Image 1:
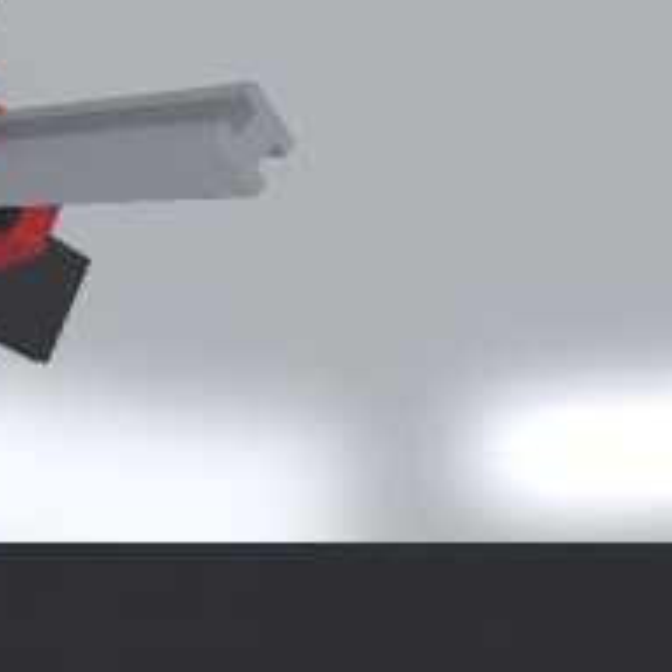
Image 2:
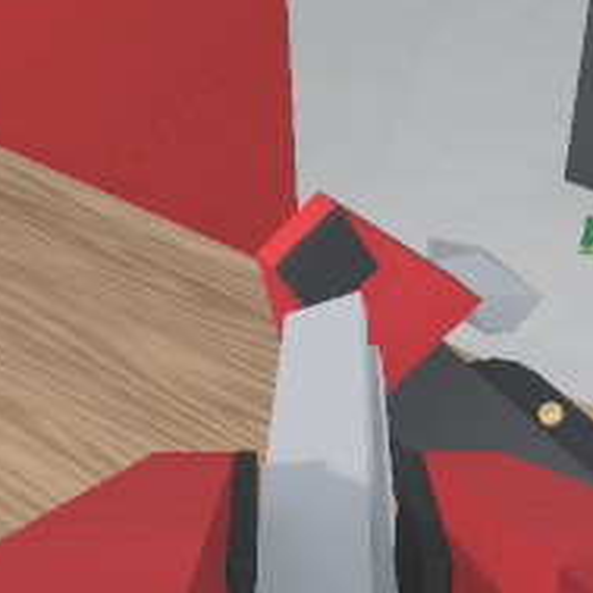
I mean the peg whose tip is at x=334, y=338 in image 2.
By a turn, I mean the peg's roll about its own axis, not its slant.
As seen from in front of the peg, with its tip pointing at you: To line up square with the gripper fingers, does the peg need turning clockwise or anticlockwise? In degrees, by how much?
anticlockwise, 19°
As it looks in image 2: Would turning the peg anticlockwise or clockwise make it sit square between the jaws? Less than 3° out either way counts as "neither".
clockwise
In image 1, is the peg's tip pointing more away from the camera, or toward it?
toward
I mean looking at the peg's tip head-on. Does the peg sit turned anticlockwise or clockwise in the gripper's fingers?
clockwise
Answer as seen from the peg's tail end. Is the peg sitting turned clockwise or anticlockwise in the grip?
anticlockwise
